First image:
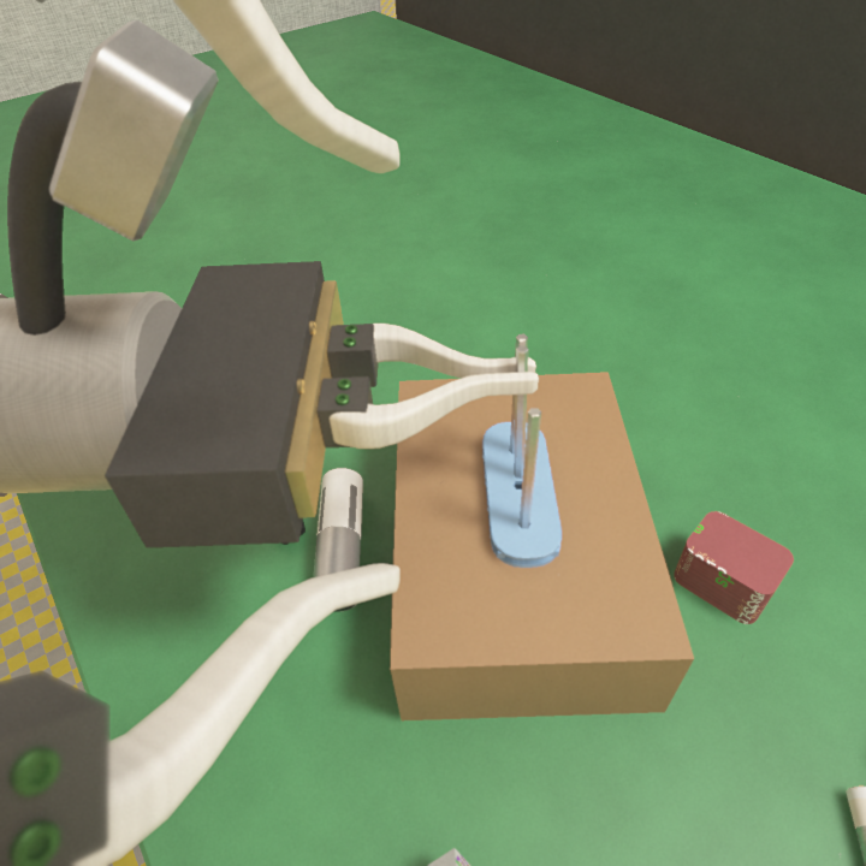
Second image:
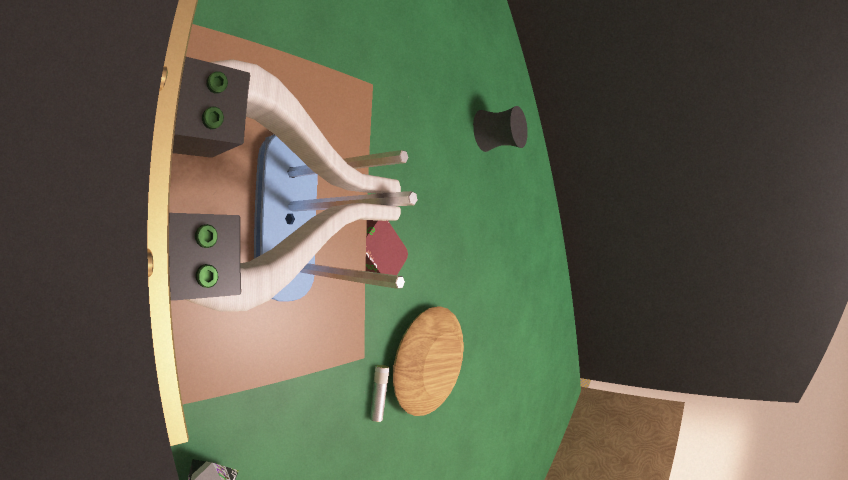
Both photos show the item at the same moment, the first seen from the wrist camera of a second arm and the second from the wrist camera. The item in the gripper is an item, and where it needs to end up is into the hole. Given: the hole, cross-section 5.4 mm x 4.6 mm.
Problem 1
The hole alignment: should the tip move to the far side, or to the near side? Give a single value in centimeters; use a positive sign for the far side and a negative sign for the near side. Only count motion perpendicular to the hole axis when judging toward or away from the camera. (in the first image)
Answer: -0.53
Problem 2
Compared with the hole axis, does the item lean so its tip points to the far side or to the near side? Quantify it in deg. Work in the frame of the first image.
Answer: 1° to the near side
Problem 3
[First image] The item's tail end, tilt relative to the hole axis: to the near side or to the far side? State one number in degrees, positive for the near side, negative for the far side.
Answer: -1
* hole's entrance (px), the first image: (519, 485)
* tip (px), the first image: (518, 475)
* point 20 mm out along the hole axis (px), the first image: (521, 453)
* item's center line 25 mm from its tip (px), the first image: (520, 434)
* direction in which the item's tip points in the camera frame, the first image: [0.08, 0.70, 0.71]
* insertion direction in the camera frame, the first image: [0.04, 0.69, 0.72]
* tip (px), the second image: (291, 206)
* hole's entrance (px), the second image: (290, 218)
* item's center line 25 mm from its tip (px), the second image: (326, 203)
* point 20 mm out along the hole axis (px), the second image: (318, 218)
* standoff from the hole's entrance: 0.02 cm
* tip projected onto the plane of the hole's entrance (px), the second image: (291, 206)
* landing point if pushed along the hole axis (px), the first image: (518, 475)
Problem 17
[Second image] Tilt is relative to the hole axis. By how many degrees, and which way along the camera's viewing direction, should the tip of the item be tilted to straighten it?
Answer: 2° toward the camera
